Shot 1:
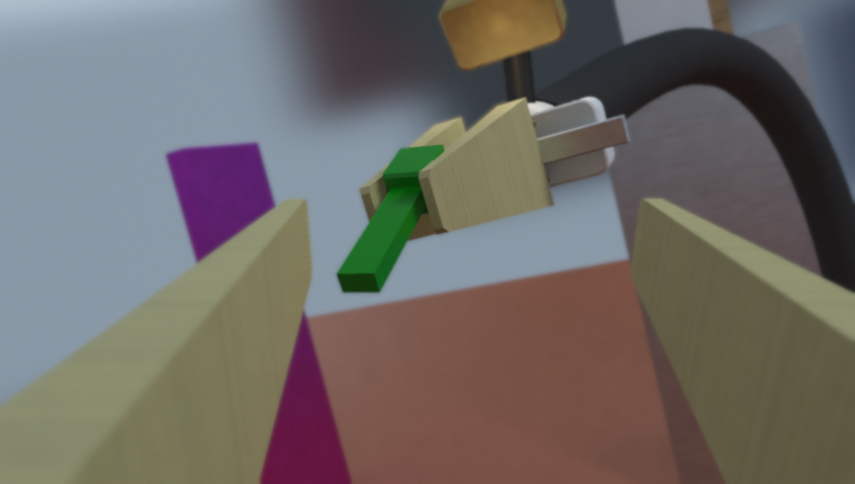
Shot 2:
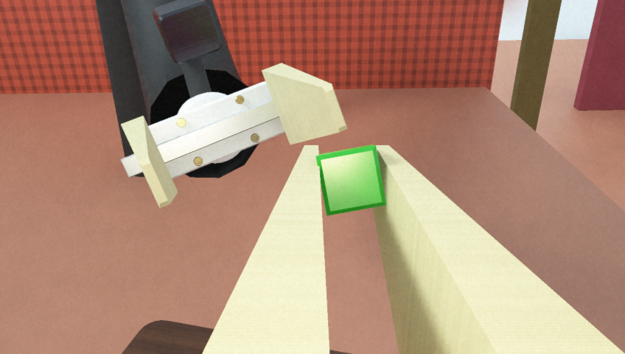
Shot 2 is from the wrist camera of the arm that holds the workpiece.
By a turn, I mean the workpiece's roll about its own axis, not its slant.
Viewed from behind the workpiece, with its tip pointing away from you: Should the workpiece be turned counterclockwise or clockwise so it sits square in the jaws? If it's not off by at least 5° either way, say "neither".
clockwise
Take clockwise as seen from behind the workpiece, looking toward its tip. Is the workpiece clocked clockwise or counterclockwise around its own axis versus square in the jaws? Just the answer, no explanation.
counterclockwise
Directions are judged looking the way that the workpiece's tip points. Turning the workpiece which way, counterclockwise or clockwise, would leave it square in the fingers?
clockwise
